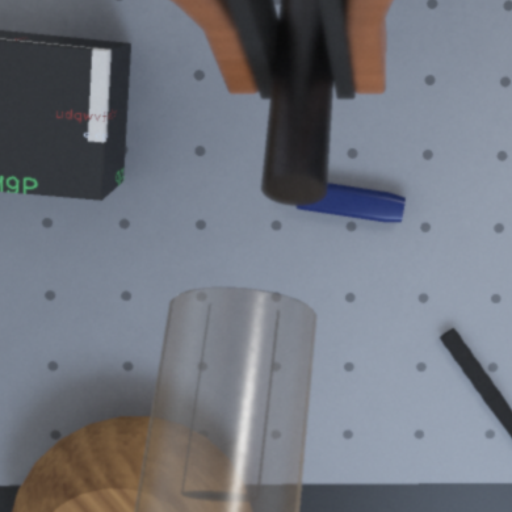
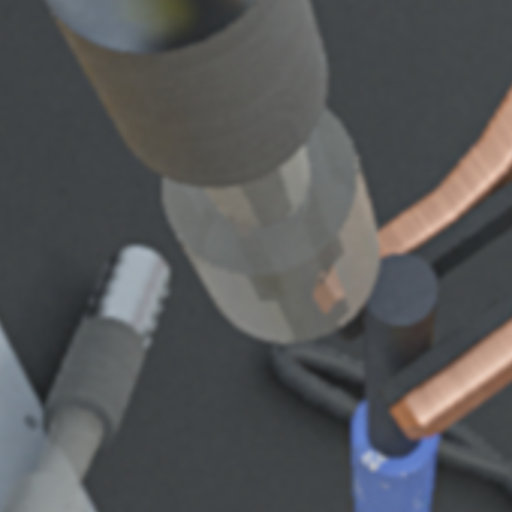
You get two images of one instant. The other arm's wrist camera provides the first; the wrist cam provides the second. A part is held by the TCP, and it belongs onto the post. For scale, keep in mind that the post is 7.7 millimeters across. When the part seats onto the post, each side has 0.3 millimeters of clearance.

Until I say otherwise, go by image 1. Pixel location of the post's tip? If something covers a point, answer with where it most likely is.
(294, 190)
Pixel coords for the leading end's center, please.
(244, 309)
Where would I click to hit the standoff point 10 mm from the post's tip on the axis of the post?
(287, 268)
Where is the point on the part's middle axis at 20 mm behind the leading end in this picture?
(221, 486)
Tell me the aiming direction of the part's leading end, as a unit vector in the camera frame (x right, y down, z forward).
[0.04, -0.88, 0.47]
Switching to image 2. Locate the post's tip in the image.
(400, 288)
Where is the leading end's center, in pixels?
(292, 255)
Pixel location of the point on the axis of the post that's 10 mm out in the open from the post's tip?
(401, 261)
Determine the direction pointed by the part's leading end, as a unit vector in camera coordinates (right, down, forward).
[0.08, 0.43, 0.90]
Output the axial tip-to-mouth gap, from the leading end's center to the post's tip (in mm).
11.4 mm
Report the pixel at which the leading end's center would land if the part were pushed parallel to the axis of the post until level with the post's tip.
(296, 287)
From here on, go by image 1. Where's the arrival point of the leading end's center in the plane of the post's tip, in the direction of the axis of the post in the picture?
(253, 224)
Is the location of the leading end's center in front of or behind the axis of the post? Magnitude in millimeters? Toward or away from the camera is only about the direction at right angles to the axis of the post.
Behind, 9.8 mm
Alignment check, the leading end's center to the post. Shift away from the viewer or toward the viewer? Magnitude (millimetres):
Toward, 9.8 mm
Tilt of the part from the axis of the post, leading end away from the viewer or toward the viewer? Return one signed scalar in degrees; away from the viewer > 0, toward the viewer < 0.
-5
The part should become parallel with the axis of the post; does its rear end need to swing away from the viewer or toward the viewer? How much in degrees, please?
Toward, 5°
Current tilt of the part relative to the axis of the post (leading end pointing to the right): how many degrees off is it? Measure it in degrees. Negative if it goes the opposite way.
1
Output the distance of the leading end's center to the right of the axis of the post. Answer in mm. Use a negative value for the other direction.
-4.5
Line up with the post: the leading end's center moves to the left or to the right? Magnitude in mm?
Right, 4.5 mm
